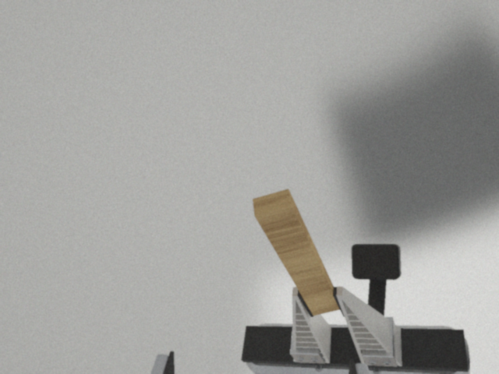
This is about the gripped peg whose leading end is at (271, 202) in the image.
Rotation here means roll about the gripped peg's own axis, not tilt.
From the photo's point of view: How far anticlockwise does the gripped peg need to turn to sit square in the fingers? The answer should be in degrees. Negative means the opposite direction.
-14
